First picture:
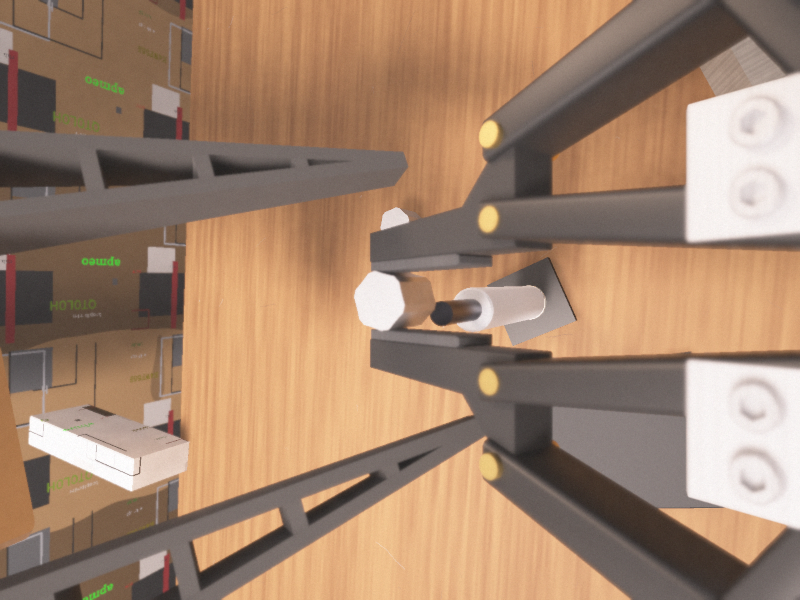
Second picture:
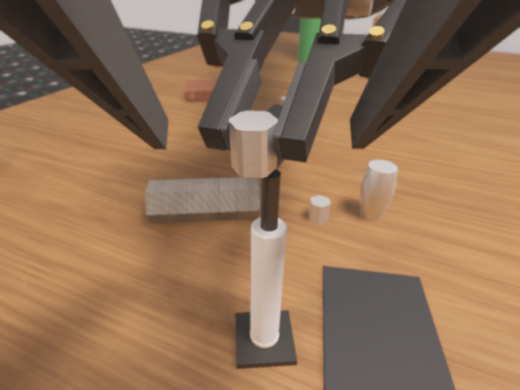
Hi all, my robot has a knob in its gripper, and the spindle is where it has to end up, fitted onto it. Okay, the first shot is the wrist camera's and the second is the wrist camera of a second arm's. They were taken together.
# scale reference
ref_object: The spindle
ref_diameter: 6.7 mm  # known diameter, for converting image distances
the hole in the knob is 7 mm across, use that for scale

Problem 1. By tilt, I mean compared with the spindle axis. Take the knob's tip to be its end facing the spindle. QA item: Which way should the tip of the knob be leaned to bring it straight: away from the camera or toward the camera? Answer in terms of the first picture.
The tip should be leaned 4° away from the camera.
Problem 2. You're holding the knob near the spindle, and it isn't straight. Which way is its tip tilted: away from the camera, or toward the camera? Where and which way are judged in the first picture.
toward
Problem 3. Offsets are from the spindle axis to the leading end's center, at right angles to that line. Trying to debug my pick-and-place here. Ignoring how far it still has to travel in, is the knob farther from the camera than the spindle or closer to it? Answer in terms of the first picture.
Farther
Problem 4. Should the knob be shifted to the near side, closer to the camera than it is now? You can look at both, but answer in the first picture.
Yes
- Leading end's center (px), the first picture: x=412, y=299
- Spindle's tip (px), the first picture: x=441, y=313
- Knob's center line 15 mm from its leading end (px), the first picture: x=380, y=300
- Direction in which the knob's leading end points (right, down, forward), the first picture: [0.52, -0.03, 0.85]
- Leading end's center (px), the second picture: x=254, y=166
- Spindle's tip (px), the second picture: x=271, y=173
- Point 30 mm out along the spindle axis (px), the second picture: x=274, y=83
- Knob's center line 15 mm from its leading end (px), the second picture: x=253, y=123
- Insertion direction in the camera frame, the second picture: [-0.02, 0.83, 0.56]
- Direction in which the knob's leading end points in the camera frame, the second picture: [0.01, 0.79, 0.61]
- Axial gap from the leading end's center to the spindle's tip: 4.9 mm
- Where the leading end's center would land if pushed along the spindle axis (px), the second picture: x=254, y=179
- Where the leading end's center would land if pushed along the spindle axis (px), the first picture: x=420, y=298
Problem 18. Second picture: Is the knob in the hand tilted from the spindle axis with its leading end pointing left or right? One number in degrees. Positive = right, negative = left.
1
